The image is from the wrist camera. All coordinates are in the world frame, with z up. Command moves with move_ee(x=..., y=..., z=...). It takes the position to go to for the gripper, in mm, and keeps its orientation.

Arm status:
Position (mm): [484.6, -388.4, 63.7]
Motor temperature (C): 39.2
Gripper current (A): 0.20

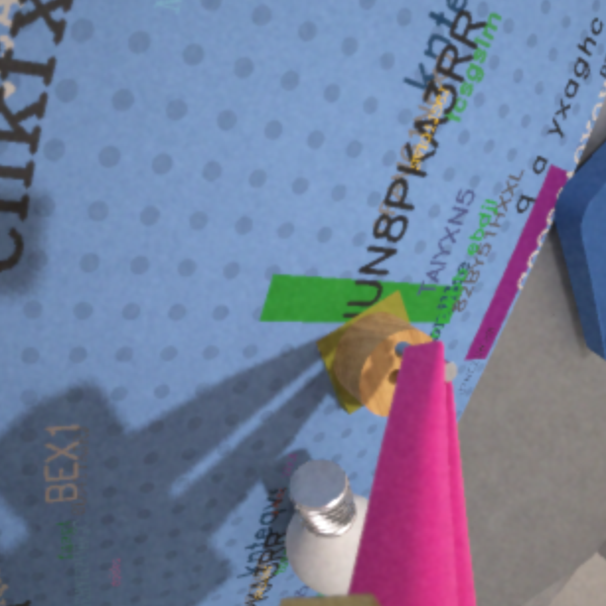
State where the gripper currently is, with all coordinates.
[484.6, -388.4, 63.7]

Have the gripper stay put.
move_ee(x=484.6, y=-388.4, z=63.7)
